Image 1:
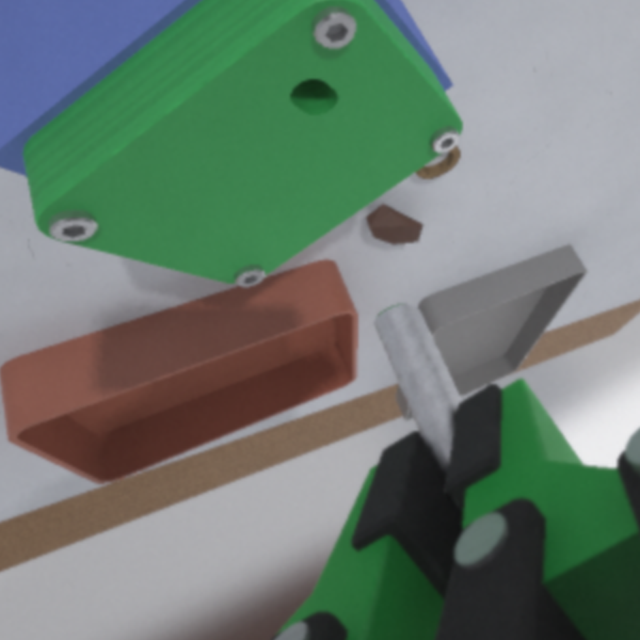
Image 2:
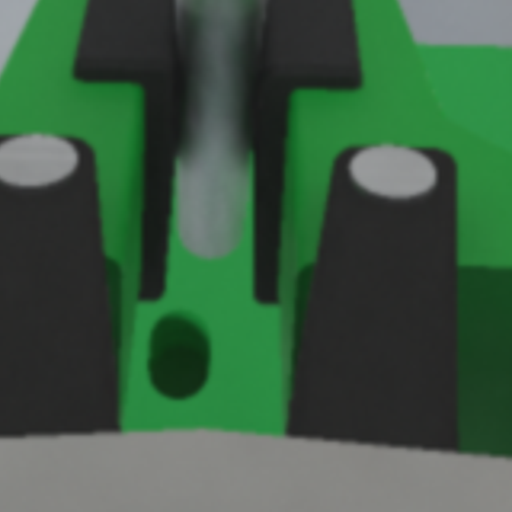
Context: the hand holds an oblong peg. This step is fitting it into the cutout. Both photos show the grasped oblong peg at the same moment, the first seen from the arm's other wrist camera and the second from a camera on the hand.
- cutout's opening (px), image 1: (314, 97)
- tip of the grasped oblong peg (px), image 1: (396, 314)
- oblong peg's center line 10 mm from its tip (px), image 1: (424, 378)
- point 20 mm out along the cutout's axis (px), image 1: (357, 188)
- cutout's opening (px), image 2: (179, 354)
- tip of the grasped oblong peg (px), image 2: (211, 211)
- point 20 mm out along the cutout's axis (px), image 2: (179, 292)
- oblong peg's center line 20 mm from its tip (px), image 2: (216, 116)
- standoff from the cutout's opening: 41.3 mm
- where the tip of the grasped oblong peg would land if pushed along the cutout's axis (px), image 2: (206, 355)
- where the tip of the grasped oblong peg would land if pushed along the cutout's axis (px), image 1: (301, 107)
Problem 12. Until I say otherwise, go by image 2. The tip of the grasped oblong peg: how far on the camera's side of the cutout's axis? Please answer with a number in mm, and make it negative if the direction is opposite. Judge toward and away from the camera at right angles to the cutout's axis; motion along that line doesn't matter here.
0.1
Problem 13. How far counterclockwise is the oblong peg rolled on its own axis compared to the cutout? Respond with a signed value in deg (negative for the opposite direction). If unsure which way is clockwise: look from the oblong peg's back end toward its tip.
-1
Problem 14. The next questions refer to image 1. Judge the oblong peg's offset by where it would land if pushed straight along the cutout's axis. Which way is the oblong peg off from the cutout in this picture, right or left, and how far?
Left, 2.7 mm
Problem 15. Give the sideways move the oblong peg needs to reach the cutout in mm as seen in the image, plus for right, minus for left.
+2.7 mm
